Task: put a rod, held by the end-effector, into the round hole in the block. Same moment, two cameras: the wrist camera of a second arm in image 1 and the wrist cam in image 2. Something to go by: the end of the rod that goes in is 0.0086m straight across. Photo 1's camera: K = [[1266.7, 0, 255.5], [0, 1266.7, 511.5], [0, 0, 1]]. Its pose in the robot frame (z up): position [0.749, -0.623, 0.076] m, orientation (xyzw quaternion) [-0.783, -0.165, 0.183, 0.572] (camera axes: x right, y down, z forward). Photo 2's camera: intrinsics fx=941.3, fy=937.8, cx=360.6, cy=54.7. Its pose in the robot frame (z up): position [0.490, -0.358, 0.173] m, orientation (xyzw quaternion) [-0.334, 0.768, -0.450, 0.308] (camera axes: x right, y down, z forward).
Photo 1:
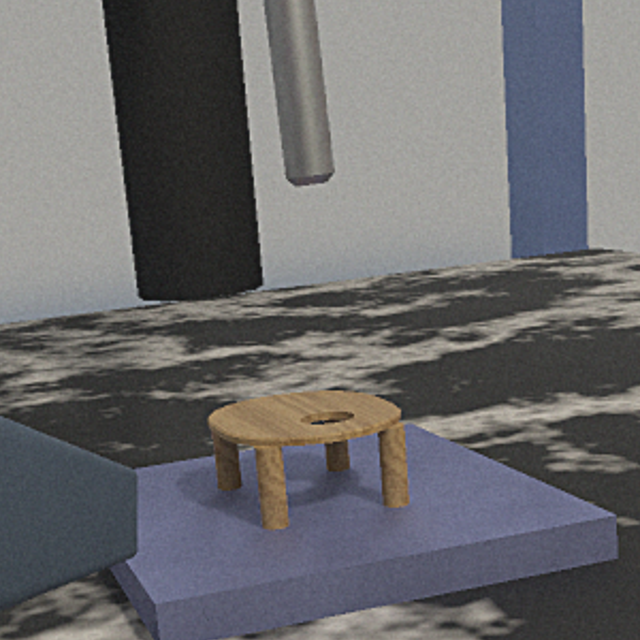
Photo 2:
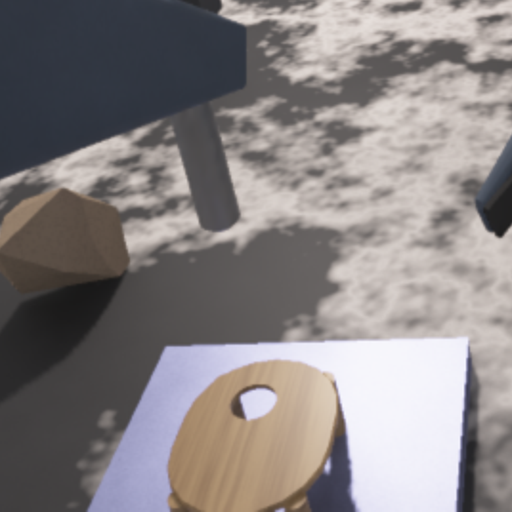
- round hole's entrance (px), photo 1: [327, 417]
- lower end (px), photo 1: [311, 184]
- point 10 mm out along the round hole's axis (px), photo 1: [322, 365]
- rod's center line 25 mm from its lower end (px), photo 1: [293, 33]
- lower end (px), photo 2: [221, 224]
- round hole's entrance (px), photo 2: [253, 401]
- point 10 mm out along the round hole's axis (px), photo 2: [243, 366]
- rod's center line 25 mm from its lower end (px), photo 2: [194, 121]
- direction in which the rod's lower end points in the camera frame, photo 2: [0.15, 0.89, 0.44]
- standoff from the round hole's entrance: 43 mm
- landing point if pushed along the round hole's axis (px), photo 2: [265, 381]
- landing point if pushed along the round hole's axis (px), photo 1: [331, 424]
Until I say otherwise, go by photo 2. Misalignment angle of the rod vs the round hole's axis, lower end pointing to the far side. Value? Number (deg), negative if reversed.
2
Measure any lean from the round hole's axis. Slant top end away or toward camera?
away
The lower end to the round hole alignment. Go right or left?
left
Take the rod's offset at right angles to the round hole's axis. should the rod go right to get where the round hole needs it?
no
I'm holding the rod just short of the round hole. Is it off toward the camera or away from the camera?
It's off away from the camera.
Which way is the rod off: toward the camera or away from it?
Away from the camera, 5 mm.
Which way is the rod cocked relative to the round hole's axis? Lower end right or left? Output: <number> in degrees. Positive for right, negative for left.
-1
